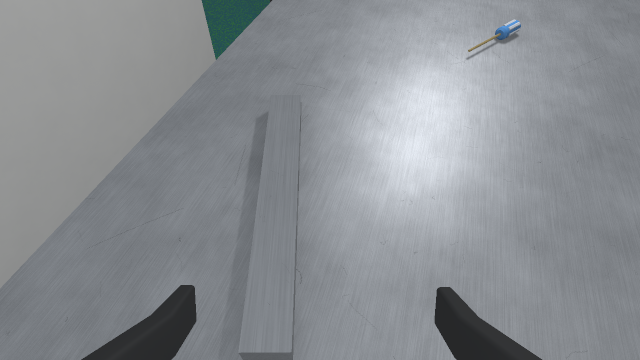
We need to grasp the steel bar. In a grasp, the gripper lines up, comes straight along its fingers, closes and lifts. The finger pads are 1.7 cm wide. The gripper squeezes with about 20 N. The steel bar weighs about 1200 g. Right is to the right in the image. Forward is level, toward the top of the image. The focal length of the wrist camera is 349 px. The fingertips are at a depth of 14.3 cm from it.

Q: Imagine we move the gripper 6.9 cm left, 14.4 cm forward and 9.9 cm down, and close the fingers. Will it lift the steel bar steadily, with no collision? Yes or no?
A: No
